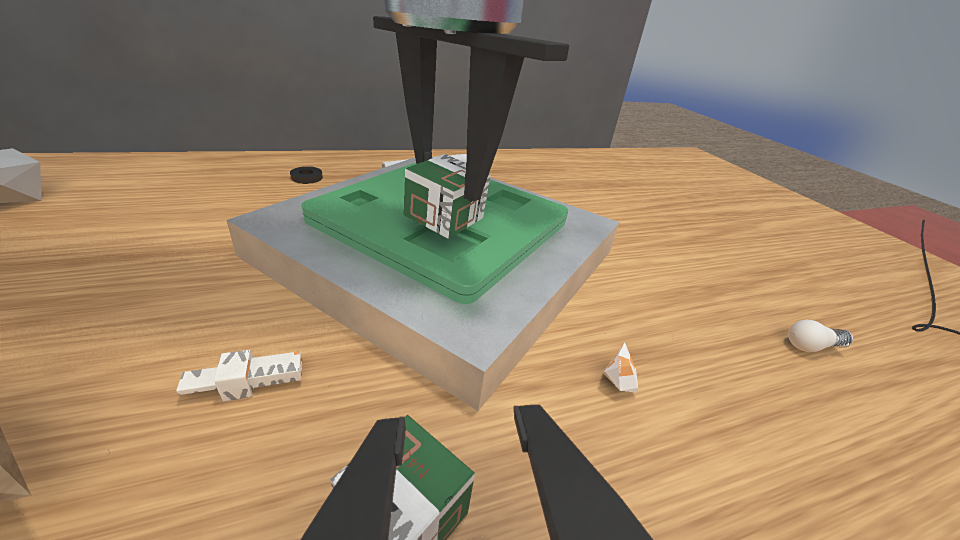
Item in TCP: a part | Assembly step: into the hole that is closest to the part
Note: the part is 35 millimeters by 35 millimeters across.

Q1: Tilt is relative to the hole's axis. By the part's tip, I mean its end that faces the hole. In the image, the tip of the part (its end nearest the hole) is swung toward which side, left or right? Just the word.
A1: left
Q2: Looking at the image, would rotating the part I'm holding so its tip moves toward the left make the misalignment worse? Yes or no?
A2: Yes
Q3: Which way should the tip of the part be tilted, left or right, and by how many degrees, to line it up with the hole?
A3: Right, 2 degrees
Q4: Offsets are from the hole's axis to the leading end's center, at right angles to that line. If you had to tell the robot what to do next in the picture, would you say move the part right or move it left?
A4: I'd say move it right.
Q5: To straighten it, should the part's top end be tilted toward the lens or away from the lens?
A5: Away from the lens, 3 degrees.
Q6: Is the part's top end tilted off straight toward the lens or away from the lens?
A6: Toward the lens, 3 degrees.
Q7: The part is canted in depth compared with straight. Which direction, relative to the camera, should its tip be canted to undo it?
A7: Toward the camera
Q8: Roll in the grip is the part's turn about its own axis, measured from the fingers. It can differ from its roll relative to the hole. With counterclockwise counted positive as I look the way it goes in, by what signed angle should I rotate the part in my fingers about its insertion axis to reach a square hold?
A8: -14°
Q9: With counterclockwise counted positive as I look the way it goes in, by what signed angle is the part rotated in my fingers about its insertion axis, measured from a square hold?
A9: 14°
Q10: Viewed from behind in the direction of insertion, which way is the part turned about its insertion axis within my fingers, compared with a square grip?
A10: Anticlockwise
